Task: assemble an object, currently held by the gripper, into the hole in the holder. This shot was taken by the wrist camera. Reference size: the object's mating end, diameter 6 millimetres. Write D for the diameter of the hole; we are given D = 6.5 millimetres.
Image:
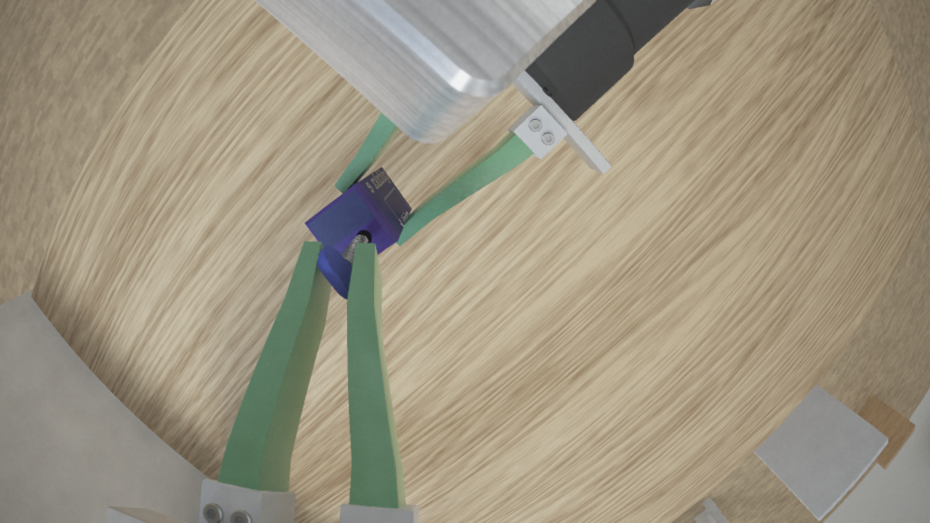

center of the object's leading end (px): [361, 242]
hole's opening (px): [364, 237]
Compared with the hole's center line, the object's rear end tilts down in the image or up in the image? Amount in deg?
0.0°
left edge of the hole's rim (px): [356, 237]
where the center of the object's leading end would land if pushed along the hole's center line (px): [364, 238]
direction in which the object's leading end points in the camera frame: [-0.03, -0.32, 0.95]
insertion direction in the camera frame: [-0.04, -0.32, 0.95]
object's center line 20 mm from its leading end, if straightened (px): [349, 258]
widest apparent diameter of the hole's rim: 16 px
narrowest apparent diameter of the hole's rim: 15 px
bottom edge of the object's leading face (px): [361, 249]
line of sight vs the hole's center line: 19.4°
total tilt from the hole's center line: 0.1°
